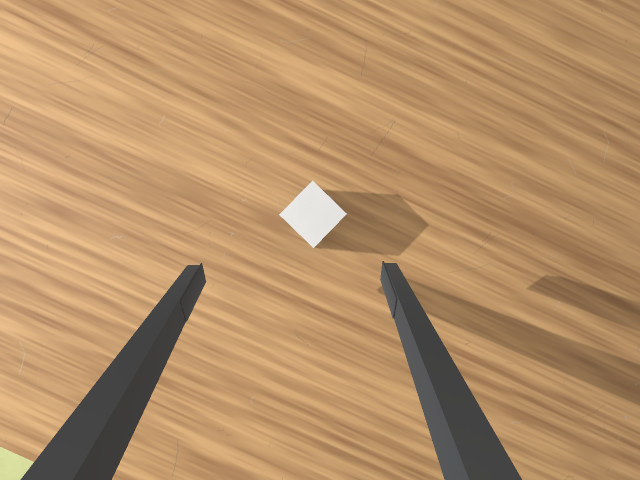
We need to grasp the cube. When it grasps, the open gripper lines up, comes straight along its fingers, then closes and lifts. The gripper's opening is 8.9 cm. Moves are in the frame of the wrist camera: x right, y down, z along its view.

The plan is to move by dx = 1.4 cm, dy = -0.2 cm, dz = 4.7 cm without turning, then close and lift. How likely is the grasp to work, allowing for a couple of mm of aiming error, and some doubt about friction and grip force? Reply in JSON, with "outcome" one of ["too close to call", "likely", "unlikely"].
{"outcome": "unlikely"}

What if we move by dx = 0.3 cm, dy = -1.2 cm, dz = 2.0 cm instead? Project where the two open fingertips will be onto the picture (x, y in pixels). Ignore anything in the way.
(223, 247) and (380, 245)

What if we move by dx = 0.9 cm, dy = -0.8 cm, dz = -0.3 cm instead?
(220, 257) and (399, 255)

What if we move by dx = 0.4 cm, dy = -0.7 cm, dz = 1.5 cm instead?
(221, 256) and (383, 255)

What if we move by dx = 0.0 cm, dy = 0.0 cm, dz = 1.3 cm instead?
(213, 270) and (377, 268)

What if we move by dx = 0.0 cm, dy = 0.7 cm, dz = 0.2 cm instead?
(205, 286) and (379, 283)
